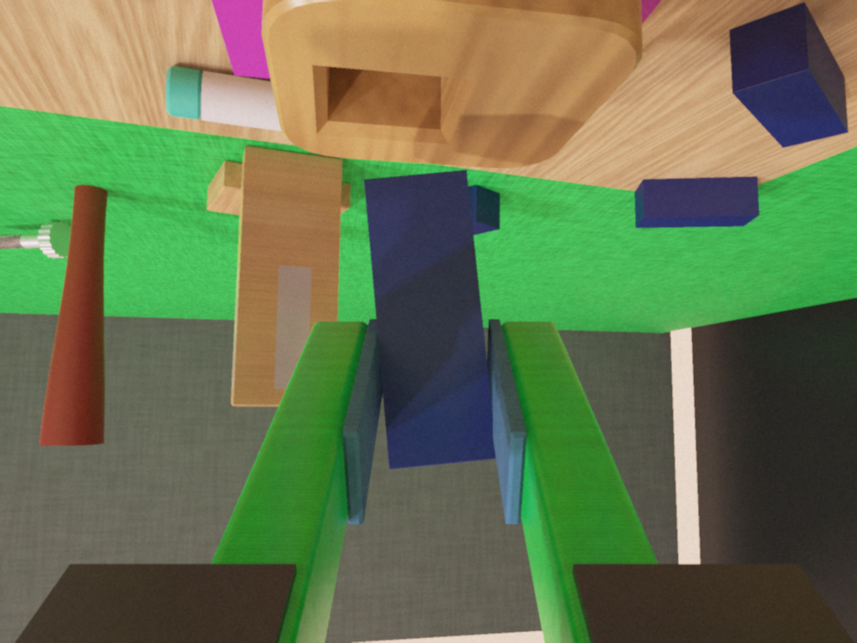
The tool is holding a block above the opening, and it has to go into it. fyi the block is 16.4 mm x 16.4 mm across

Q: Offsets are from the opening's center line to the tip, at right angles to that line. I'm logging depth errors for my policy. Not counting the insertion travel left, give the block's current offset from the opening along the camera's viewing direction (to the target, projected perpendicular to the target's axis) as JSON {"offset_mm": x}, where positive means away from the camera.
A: {"offset_mm": 2.7}
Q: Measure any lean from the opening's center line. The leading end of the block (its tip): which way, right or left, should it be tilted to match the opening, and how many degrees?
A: Right, 6.1°
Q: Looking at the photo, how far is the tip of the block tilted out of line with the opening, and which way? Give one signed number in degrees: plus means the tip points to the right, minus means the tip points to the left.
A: -6.1°
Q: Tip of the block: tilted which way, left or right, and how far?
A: 6.1° to the left
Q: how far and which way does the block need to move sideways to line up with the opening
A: 4.8 mm left
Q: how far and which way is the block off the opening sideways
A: 4.8 mm right
